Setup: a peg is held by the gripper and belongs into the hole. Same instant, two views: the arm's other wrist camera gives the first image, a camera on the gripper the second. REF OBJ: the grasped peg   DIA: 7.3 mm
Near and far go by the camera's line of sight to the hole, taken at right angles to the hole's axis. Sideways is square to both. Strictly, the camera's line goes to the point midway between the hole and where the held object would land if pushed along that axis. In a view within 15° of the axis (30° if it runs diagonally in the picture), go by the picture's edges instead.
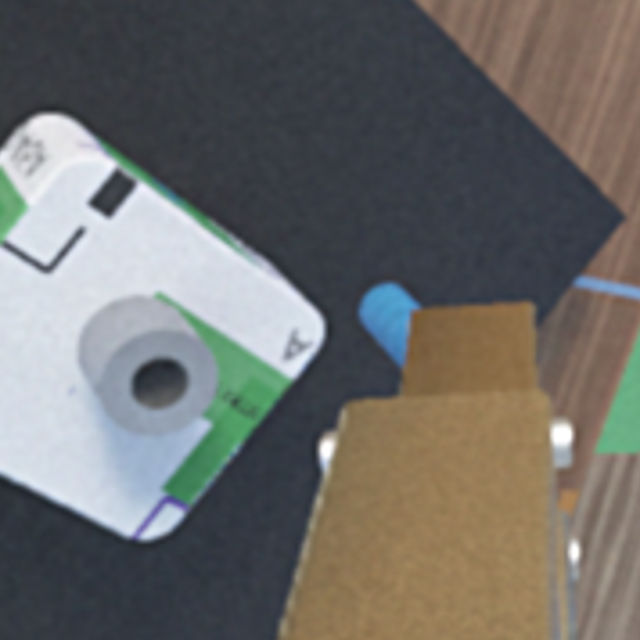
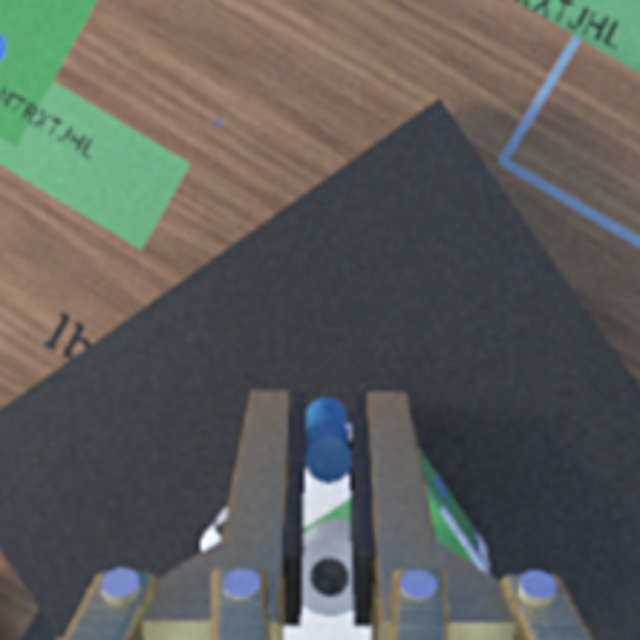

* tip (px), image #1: [384, 307]
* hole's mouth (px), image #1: [160, 383]
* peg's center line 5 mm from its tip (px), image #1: [399, 324]
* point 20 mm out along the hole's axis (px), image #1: [206, 449]
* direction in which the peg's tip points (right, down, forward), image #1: [-0.54, -0.50, 0.68]
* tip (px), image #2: [326, 416]
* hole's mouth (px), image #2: [329, 577]
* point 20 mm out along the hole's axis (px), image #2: [316, 615]
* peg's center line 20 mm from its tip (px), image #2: [327, 438]
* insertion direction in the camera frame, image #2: [0.09, -0.06, 0.99]
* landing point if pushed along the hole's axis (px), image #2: [328, 414]
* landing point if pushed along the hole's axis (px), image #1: [376, 301]

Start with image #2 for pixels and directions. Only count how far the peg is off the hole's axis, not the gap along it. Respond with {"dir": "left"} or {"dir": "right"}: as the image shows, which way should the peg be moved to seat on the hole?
{"dir": "right"}

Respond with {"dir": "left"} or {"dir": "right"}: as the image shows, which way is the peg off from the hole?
{"dir": "left"}
